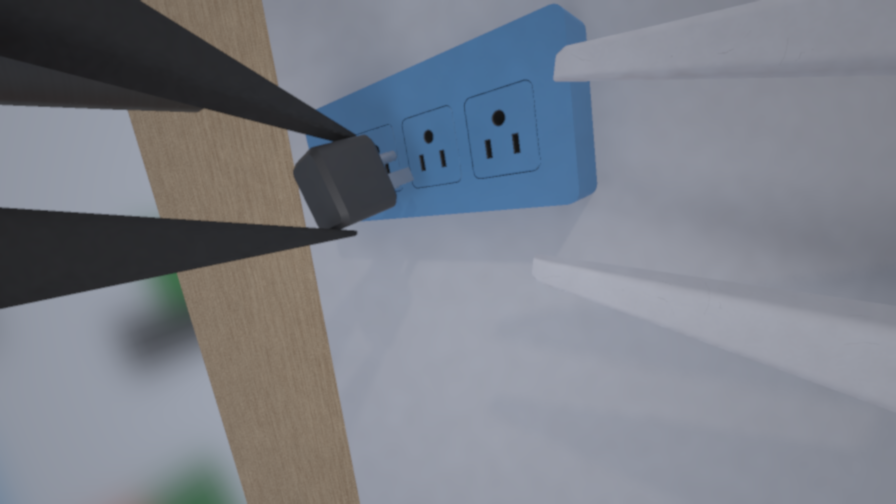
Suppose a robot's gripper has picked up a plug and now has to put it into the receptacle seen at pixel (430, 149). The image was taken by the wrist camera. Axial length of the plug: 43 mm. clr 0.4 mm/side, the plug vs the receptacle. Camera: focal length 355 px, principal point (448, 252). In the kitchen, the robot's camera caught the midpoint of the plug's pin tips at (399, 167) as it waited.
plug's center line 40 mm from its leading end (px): (323, 192)
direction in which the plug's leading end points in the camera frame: [0.68, -0.40, 0.62]
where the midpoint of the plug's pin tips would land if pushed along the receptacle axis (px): (414, 165)
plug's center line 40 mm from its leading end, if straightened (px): (326, 175)

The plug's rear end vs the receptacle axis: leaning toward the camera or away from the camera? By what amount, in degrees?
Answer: away, 7.7 degrees

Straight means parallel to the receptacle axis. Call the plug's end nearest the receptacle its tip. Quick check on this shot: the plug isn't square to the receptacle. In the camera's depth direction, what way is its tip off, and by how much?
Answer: Toward the camera, 7.7°

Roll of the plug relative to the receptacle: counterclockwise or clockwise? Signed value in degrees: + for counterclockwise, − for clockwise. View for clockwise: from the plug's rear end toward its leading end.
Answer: 11.0

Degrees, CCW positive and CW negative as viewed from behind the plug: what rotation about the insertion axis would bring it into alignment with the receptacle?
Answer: -11.0°

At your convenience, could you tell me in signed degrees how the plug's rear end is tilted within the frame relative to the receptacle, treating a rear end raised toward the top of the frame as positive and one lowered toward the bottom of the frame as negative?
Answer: -9.6°

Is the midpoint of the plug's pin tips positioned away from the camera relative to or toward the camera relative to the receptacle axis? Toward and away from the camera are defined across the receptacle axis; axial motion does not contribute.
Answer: away

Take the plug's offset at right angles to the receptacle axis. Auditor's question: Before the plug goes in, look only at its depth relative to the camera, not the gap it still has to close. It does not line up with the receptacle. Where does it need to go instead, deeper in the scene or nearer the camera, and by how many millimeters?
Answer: Nearer the camera, 11.6 mm
